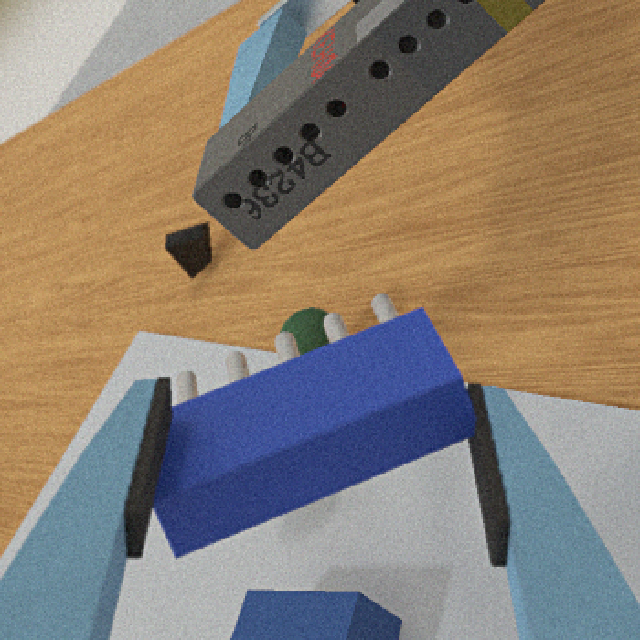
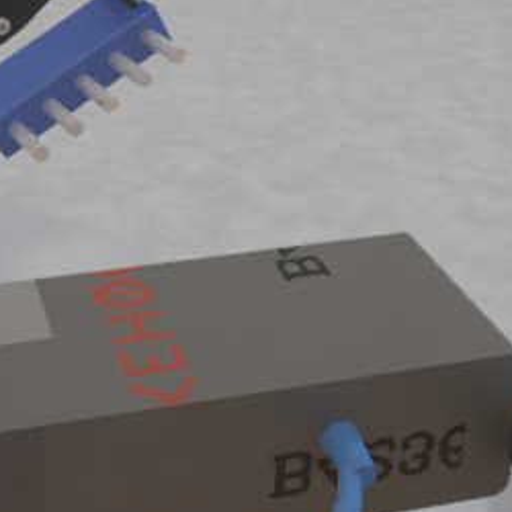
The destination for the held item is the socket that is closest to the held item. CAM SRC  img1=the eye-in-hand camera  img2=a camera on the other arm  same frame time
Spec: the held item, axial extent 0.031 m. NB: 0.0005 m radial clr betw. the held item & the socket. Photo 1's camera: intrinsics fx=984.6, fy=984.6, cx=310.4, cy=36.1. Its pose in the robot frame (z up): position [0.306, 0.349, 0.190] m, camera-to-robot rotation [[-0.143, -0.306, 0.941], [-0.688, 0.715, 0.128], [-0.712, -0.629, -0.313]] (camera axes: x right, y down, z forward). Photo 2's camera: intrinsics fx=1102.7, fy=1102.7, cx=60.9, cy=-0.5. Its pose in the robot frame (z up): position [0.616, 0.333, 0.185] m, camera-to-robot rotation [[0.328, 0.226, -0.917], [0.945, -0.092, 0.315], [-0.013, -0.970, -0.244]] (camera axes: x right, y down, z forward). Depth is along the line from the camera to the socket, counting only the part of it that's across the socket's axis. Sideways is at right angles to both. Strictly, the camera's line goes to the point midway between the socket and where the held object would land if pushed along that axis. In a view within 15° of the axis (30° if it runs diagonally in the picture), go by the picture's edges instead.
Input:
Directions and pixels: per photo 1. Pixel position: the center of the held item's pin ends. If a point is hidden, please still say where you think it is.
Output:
(284, 340)
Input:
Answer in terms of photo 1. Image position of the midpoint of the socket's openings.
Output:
(283, 156)
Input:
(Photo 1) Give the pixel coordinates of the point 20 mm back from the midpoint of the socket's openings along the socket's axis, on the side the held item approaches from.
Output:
(279, 201)
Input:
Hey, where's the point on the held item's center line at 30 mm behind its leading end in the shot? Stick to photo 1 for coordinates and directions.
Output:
(318, 463)
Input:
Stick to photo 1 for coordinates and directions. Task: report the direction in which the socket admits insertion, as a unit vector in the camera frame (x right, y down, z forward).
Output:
[0.02, -0.33, 0.94]
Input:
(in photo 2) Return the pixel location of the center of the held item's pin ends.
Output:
(111, 104)
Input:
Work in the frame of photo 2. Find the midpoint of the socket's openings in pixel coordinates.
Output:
(253, 299)
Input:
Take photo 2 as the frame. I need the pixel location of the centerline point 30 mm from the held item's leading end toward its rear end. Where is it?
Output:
(47, 54)
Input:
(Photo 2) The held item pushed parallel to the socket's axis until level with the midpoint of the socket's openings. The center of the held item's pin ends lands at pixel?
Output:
(231, 311)
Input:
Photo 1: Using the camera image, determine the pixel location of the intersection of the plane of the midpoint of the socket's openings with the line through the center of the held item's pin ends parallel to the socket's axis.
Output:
(297, 152)
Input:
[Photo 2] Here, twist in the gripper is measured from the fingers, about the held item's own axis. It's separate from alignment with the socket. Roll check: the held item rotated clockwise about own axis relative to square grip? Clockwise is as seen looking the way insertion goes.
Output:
no
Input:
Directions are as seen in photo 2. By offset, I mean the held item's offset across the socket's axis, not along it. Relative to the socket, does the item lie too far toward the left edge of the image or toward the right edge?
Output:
It lies too far toward the left edge.
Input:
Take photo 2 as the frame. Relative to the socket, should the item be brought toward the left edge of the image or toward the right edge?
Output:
It should be brought toward the right edge.
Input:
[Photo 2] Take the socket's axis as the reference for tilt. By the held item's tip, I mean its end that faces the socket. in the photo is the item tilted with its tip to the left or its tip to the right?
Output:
right
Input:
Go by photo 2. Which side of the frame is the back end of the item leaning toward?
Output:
Left
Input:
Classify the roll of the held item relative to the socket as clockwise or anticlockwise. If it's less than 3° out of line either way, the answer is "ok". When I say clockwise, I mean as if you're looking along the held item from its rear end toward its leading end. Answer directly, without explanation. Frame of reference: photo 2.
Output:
clockwise
